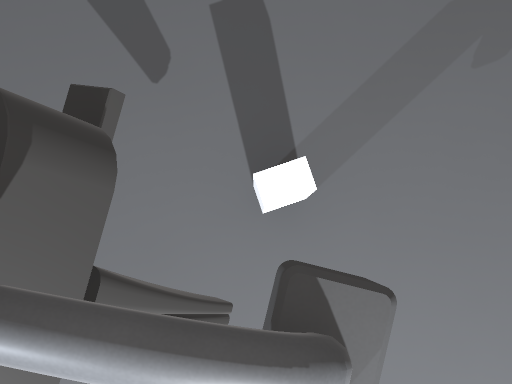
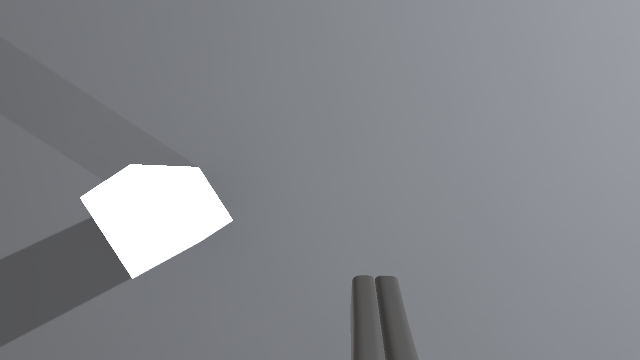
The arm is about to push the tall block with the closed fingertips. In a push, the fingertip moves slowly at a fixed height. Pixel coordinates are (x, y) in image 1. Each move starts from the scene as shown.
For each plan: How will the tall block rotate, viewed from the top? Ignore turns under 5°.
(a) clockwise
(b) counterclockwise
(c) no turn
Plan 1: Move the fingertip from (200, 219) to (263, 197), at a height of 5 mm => c
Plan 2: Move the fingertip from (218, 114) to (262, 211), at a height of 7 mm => b
